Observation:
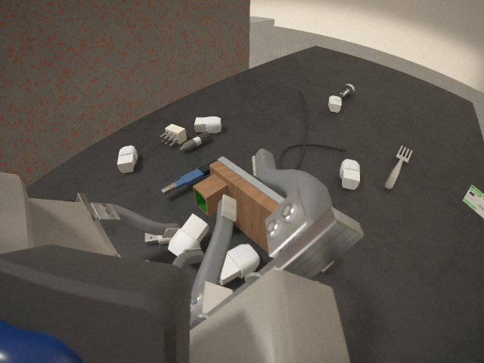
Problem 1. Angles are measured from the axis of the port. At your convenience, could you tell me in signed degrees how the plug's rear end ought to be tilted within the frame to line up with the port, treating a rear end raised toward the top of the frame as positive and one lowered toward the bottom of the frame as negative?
+20°
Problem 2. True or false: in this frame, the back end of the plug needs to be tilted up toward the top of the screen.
True
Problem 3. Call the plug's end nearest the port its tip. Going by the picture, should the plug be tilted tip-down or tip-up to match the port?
tip-down
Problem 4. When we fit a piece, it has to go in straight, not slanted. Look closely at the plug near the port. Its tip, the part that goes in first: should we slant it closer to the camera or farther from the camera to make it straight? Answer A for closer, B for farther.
B
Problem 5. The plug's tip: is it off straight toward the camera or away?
Toward, by 8°.
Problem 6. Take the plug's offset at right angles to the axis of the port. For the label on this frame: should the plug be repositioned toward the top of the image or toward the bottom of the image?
Top
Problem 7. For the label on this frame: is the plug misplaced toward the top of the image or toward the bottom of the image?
Bottom
